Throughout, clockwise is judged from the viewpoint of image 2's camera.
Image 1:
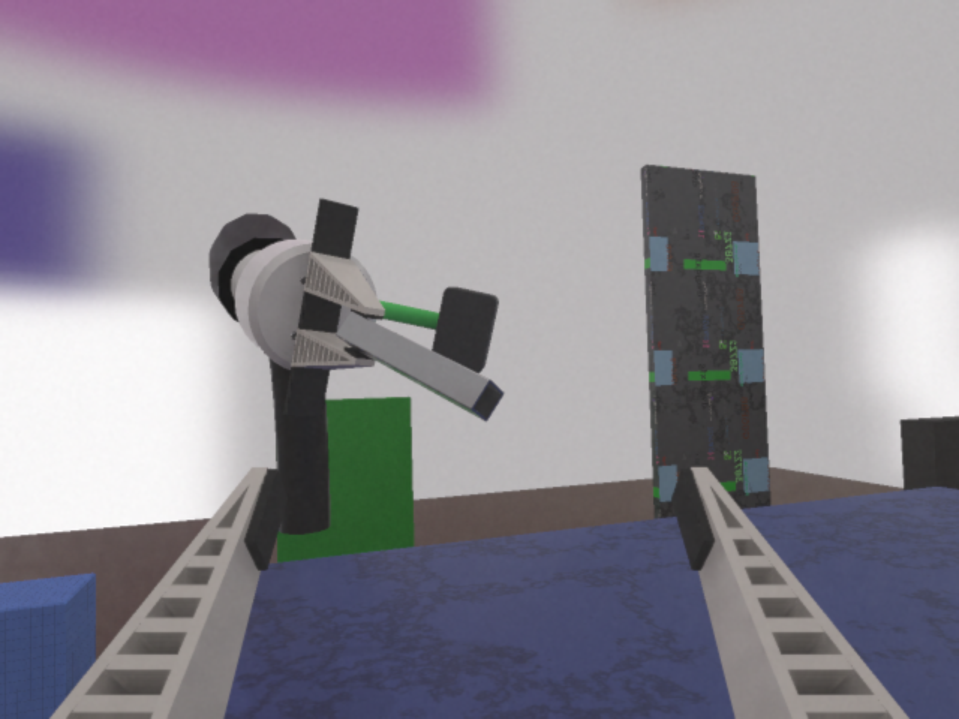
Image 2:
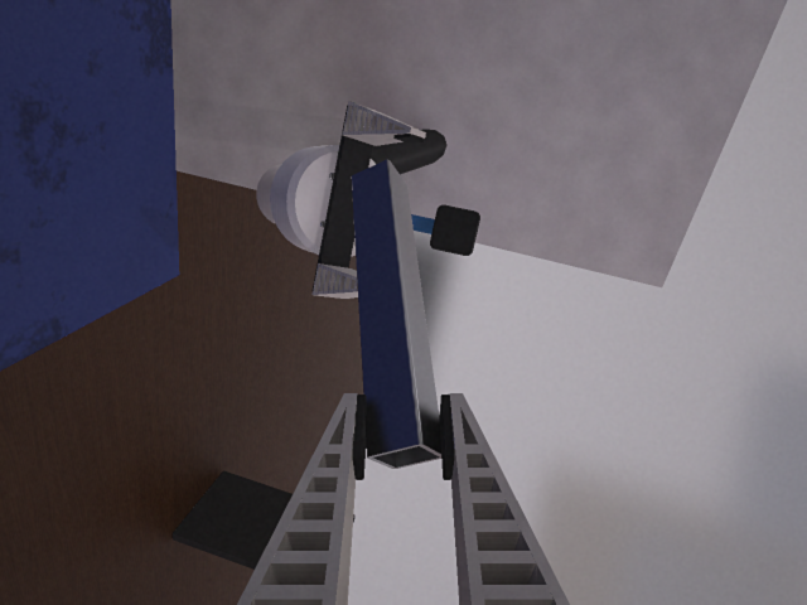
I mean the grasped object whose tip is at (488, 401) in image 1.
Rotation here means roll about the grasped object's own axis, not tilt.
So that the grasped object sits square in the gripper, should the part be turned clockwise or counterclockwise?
Clockwise
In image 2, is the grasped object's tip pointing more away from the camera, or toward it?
Away
